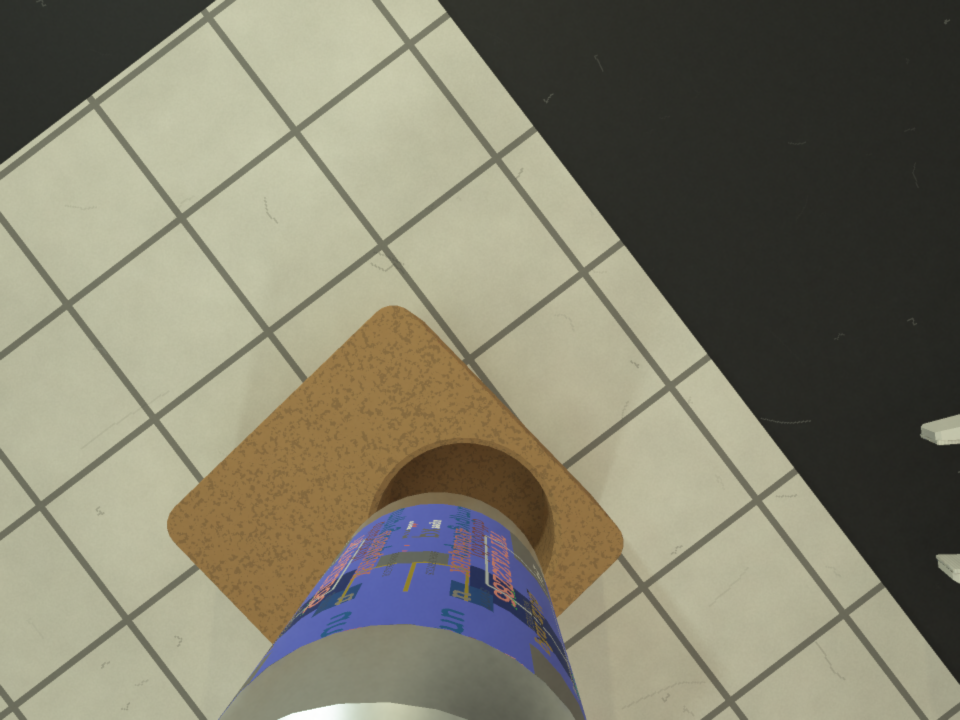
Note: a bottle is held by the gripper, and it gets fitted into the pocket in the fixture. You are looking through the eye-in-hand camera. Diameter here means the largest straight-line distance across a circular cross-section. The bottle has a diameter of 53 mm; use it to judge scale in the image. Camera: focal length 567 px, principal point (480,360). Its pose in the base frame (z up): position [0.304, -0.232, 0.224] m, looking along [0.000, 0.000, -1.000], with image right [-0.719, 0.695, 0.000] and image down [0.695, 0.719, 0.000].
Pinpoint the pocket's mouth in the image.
(463,535)
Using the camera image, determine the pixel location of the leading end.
(439,596)
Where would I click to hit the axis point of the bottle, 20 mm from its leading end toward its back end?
(432,635)
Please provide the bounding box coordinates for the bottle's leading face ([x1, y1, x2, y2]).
[341, 498, 536, 693]
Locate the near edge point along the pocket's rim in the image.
(476,444)
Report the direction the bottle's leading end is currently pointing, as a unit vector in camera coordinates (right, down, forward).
[0.00, 0.00, 1.00]
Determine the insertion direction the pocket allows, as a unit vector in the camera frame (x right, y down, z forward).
[0.00, 0.00, 1.00]
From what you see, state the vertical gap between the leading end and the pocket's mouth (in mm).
39.5
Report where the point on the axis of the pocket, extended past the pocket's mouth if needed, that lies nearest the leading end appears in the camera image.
(459,584)
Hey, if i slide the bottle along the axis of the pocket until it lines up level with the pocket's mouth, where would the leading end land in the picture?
(448,544)
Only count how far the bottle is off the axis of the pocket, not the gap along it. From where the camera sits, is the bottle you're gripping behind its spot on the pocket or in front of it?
Behind
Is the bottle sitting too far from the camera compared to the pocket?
Yes
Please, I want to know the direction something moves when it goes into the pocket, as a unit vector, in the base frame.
[0.00, 0.00, -1.00]
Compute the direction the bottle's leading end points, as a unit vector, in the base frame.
[0.00, 0.00, -1.00]
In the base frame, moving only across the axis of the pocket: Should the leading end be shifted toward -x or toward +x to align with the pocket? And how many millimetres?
5.8 mm -x
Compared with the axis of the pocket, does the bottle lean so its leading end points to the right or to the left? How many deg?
0°
